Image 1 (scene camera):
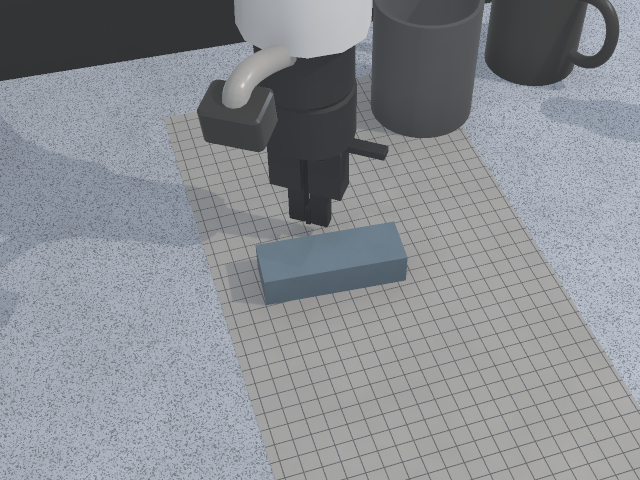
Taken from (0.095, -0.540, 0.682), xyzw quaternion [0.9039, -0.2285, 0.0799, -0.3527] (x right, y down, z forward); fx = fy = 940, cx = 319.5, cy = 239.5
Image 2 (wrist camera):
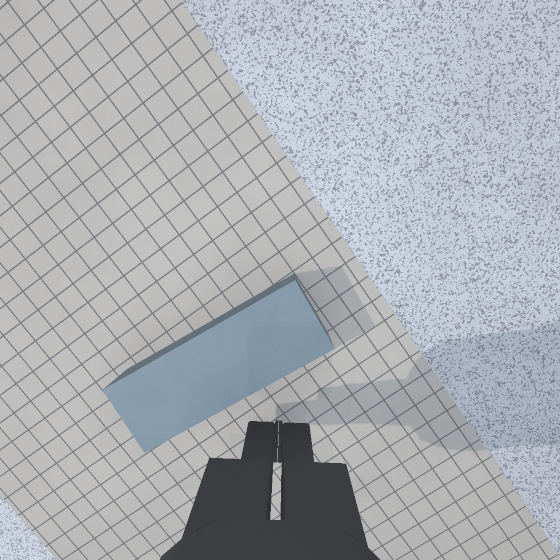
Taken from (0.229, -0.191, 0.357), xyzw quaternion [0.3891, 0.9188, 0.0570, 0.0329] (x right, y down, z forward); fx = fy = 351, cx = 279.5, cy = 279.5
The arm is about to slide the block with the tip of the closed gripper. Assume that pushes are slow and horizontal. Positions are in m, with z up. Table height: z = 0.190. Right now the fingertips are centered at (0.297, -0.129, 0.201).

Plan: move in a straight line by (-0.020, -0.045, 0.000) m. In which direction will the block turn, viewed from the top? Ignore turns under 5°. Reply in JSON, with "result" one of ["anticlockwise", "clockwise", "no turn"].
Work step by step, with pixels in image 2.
The push goes from (278, 430) to (238, 337).
In image 2, it goes mostly up.
The center of mass is at (221, 359).
The push's line passes right of the center of mass.
Pushing up, right of the center of mass, turns it counterclockwise.
Answer: {"result": "anticlockwise"}

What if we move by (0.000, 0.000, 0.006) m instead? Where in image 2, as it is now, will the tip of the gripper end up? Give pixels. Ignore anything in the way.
(278, 436)

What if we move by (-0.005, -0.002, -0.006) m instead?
(281, 413)
